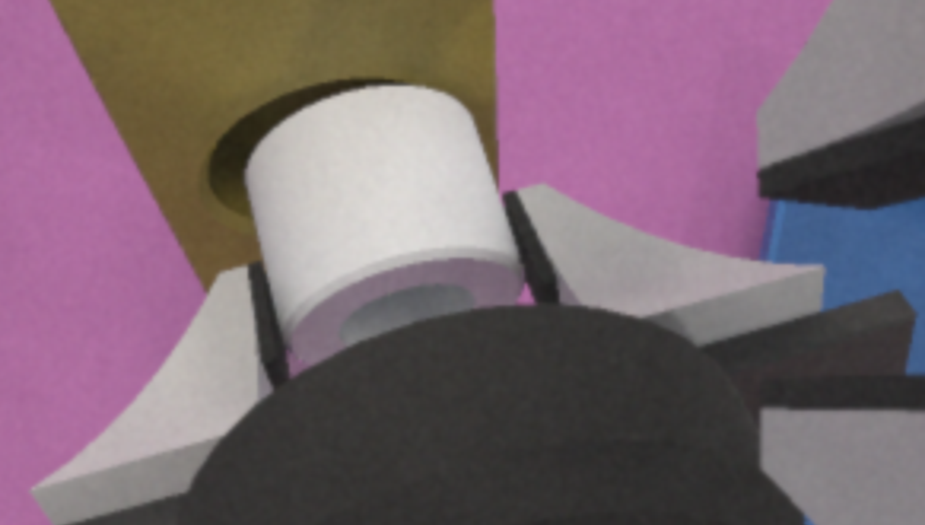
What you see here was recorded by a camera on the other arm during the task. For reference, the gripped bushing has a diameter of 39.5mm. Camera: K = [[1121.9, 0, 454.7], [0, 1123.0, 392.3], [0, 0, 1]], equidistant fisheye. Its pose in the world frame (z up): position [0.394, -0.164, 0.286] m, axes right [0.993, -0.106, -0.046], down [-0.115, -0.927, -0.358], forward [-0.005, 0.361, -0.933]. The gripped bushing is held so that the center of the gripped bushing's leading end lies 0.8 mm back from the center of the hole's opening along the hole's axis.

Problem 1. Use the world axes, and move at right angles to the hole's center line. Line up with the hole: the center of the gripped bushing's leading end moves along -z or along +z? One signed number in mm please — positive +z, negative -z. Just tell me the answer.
-0.1
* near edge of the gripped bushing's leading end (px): [343, 93]
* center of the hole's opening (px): [328, 164]
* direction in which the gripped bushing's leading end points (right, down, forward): [-0.27, -0.90, 0.33]

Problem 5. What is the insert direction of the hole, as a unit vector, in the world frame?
[-0.18, 0.98, 0.00]
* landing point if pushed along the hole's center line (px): [360, 155]

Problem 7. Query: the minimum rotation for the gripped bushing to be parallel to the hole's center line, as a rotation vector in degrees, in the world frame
[-1, 0, 1]

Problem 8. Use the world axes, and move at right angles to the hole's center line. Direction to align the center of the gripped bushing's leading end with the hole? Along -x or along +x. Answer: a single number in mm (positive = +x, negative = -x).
-5.5

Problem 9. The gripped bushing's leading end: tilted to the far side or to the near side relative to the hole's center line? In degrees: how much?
1° to the near side
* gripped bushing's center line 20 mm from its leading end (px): [390, 260]

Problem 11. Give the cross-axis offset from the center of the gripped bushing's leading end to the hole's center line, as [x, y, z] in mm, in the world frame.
[-5.5, -1.0, -0.1]
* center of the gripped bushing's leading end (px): [361, 159]
